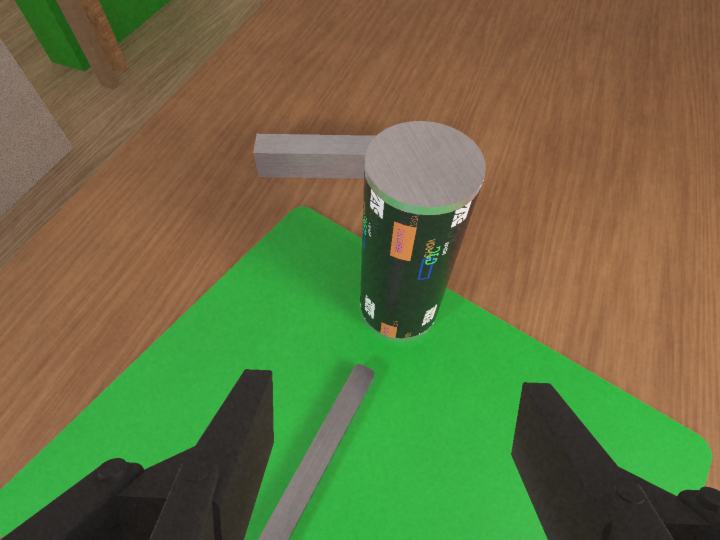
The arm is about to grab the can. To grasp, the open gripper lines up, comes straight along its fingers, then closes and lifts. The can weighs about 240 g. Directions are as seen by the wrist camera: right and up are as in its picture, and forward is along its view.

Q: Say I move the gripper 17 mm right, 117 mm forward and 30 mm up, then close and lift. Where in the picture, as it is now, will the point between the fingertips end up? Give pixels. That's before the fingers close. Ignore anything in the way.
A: [409, 287]

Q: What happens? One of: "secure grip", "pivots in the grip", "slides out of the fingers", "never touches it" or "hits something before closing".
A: slides out of the fingers
